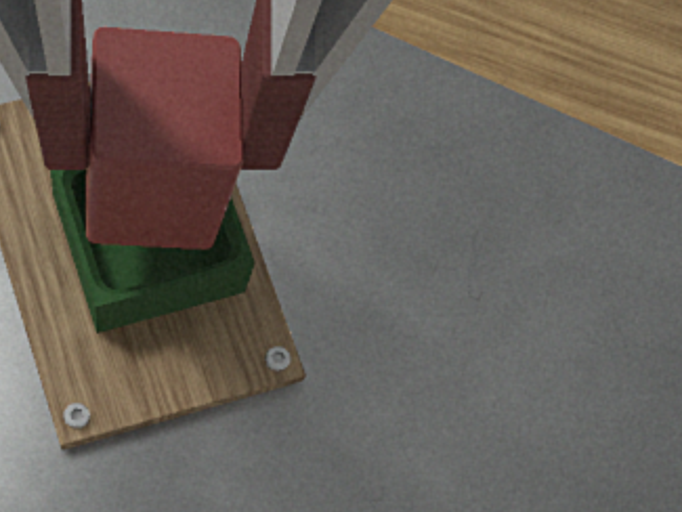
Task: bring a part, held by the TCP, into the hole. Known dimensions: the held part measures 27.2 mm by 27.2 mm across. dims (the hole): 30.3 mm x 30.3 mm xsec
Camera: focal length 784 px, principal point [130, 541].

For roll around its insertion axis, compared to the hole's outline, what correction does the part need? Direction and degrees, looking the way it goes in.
Counterclockwise 17.1°
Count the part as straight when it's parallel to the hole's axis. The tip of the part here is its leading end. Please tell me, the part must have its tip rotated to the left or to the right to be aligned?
To the right.
